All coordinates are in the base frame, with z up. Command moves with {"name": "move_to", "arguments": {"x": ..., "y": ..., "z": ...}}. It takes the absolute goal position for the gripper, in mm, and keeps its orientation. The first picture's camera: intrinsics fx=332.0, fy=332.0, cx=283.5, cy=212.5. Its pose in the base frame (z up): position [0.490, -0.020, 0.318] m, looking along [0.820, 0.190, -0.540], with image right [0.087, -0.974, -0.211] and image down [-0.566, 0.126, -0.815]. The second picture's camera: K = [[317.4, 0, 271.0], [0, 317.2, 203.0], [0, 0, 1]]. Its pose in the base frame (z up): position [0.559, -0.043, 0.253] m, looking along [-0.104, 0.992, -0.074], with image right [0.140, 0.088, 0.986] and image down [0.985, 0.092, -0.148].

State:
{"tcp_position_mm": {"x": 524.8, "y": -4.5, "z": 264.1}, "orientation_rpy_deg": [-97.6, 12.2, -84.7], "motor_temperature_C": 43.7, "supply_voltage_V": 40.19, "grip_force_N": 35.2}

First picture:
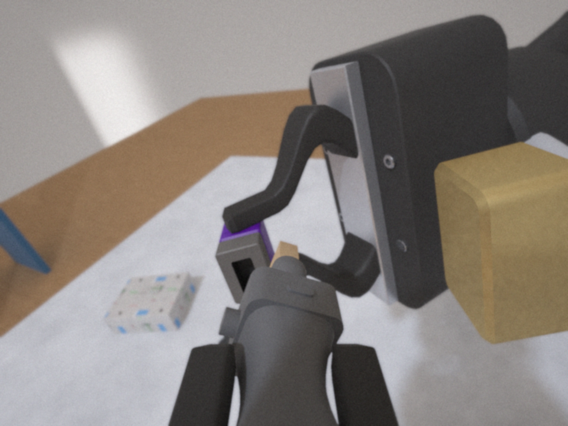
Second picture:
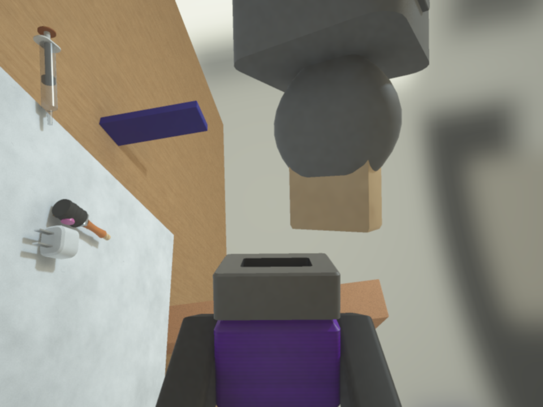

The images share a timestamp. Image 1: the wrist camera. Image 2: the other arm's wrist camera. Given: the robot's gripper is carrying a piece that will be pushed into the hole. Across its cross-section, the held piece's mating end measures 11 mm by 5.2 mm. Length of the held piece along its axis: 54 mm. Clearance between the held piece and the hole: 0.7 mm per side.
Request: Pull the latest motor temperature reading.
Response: 43.7 C

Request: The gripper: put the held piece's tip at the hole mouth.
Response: {"name": "move_to", "arguments": {"x": 529.2, "y": 9.6, "z": 254.4}}
